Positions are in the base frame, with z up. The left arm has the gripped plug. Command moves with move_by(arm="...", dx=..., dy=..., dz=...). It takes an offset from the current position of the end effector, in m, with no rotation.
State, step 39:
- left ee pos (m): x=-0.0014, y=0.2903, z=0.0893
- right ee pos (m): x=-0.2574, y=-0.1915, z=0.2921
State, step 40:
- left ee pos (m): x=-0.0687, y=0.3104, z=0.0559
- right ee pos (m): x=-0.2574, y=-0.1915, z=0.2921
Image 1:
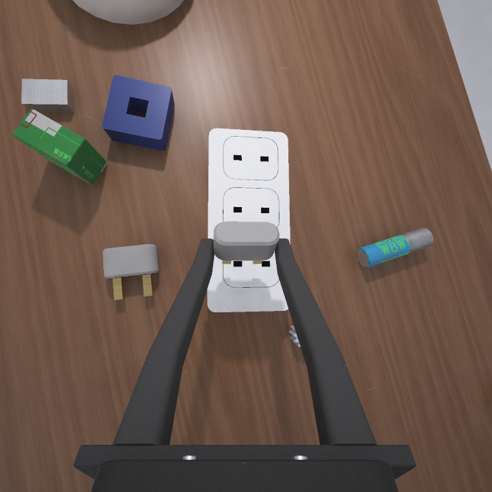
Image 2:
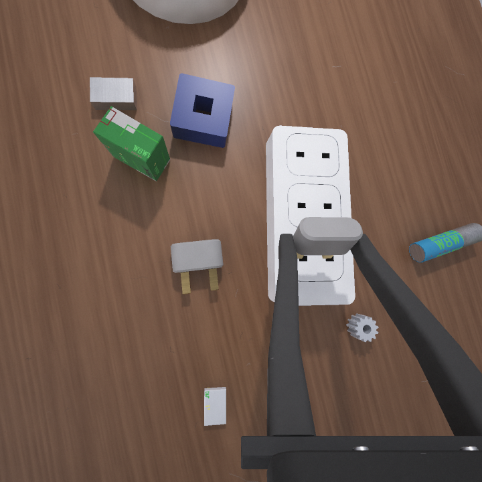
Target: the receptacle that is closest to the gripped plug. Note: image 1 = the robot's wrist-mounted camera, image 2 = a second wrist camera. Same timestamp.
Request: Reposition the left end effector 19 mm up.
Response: move_by(arm="left", dx=0.0000, dy=0.0000, dz=0.0190)
